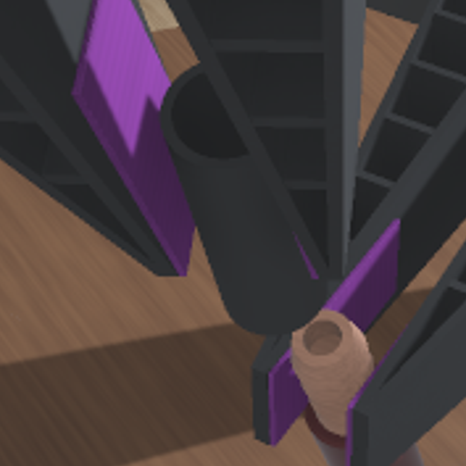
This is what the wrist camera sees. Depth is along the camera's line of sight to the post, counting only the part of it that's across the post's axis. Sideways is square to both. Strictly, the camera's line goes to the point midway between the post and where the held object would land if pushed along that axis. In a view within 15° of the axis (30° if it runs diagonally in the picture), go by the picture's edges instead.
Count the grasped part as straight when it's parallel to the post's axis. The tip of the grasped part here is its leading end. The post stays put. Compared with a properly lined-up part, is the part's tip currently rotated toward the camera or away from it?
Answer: The tip is rotated 3° away from the camera.
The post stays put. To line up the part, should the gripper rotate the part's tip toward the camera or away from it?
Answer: Rotate the tip 3° toward the camera.
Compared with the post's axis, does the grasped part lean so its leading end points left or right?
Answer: left
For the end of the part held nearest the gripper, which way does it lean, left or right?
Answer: right
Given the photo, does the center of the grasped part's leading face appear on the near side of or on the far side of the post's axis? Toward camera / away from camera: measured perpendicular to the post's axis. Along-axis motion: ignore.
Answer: far side
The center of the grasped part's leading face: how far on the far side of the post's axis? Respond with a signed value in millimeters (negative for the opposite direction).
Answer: 2.8
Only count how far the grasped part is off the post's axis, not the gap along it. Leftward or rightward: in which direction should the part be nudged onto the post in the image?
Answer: Rightward
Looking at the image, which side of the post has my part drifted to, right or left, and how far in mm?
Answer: Left, 2.8 mm
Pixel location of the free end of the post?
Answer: (322, 337)
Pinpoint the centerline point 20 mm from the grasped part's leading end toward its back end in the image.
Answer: (253, 209)
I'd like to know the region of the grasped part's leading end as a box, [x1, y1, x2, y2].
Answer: [221, 241, 328, 337]
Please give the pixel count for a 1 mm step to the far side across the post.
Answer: 7.1
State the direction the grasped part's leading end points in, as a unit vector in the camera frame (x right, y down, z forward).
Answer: [-0.06, 0.44, 0.90]
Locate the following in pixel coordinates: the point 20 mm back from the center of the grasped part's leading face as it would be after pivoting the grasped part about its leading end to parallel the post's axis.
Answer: (237, 208)
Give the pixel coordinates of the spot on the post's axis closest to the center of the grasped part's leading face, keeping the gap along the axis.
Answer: (305, 297)
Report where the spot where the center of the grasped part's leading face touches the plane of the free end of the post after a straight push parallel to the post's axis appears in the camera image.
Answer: (294, 328)
